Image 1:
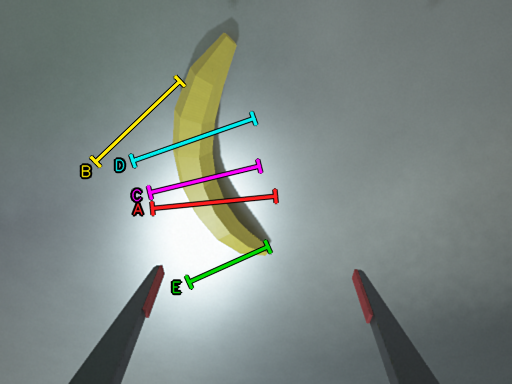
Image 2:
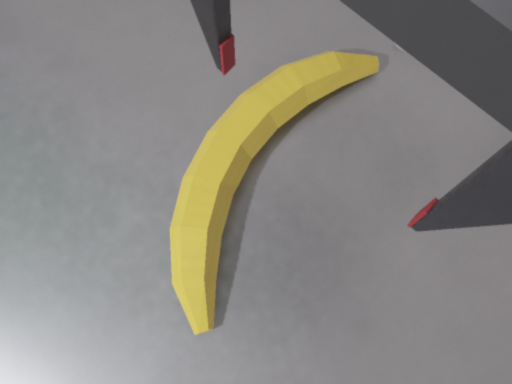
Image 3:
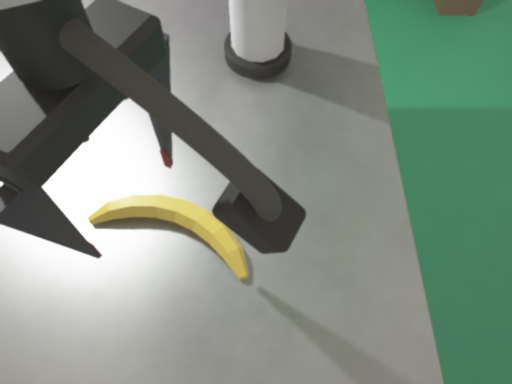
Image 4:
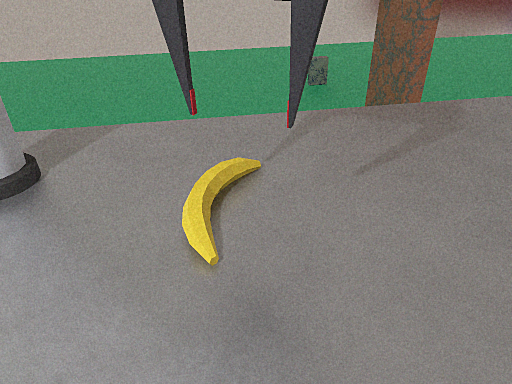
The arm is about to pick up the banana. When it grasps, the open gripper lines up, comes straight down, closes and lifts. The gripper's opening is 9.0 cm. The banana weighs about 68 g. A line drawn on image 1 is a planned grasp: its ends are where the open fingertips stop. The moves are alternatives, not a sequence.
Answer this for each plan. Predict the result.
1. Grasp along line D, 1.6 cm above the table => It slips out of the fingers as they lift.
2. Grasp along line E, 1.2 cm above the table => It slips out as the fingers close.
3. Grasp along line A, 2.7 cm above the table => The fingers miss it, and close on air.
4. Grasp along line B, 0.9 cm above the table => A finger hits the banana on the way in.
